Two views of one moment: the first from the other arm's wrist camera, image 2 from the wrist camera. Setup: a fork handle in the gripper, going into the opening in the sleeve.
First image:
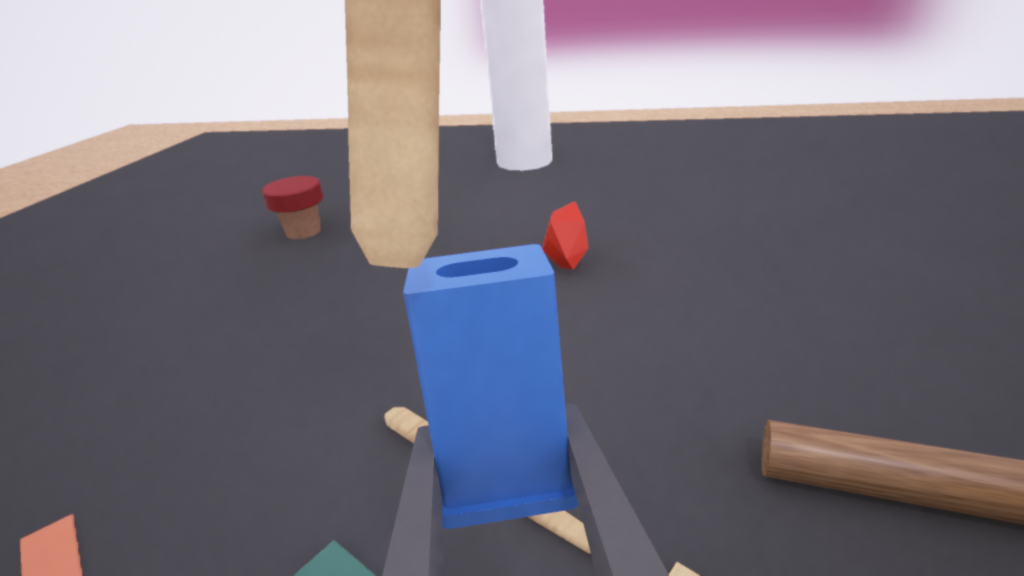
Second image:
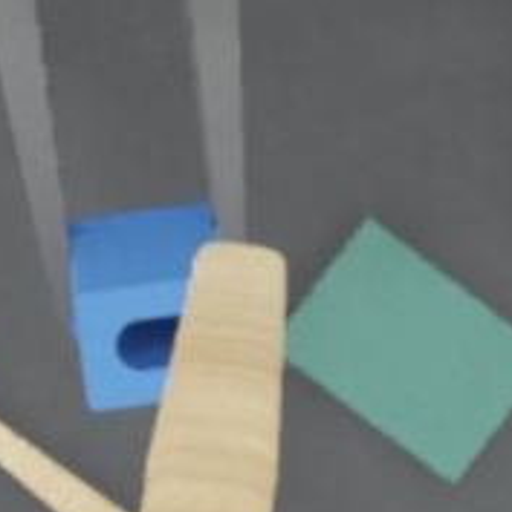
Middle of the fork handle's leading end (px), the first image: (394, 263)
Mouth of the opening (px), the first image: (477, 266)
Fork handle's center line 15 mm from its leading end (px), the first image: (393, 138)
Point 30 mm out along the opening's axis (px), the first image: (446, 42)
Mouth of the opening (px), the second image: (164, 342)
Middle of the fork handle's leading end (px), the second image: (241, 256)
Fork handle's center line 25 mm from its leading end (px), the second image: (232, 326)
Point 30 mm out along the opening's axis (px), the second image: (186, 418)
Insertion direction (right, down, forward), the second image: [-0.09, -0.25, 0.96]
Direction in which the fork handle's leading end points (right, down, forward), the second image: [0.07, -0.32, 0.95]
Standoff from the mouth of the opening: 5.3 mm
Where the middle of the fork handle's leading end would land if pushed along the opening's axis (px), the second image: (236, 247)
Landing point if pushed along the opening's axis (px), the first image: (402, 303)
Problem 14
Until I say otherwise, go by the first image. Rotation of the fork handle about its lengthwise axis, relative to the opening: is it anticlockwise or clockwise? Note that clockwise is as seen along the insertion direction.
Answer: Clockwise
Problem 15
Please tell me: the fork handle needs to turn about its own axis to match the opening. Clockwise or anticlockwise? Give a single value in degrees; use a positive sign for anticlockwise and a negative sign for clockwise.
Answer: 13
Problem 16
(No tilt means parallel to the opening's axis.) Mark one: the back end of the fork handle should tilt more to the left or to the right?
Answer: left
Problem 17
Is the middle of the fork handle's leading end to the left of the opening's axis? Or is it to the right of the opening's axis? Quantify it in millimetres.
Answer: 10.7 mm left
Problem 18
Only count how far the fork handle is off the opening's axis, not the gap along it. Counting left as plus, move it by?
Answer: -10.7 mm
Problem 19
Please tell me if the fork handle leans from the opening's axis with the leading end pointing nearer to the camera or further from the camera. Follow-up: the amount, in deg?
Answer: 2 degrees nearer
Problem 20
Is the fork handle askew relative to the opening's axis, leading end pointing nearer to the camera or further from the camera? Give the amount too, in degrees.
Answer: 2 degrees nearer
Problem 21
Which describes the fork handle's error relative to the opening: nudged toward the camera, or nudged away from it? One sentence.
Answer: It's nudged toward the camera.
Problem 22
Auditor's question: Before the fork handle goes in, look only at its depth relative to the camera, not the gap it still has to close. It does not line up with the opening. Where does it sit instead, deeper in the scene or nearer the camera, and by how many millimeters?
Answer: Nearer the camera, 9.8 mm
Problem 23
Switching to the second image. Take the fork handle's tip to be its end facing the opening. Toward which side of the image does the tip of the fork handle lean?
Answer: Right
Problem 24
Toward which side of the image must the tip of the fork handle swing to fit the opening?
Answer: Left
